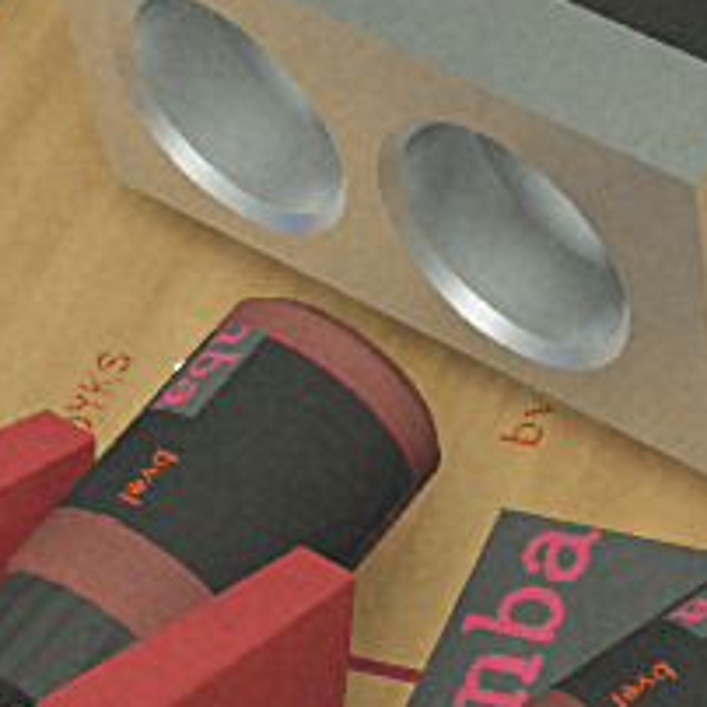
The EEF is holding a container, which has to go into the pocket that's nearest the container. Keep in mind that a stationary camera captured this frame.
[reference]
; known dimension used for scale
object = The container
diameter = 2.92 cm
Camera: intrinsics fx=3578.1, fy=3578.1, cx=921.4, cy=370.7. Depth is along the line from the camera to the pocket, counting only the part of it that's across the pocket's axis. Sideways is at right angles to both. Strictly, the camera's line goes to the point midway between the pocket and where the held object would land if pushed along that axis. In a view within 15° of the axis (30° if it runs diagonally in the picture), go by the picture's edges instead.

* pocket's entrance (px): (501, 247)
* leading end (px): (345, 378)
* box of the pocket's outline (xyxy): [390, 133, 614, 356]
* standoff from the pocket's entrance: 29.8 mm
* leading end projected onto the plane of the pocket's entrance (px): (509, 217)
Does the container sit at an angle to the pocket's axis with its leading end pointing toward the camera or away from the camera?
toward
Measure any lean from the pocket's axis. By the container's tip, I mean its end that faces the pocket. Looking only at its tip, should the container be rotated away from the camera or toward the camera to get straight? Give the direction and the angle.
Away from the camera, 2.8°
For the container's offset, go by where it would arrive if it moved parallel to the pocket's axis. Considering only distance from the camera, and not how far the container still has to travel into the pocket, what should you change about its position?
Move it farther from the camera
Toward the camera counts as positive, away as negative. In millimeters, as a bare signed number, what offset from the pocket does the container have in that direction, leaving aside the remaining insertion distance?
6.4
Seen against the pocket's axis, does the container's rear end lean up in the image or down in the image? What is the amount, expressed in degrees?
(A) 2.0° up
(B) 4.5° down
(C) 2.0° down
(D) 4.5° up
B
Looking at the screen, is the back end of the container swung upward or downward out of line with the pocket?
downward
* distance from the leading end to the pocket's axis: 6.6 mm
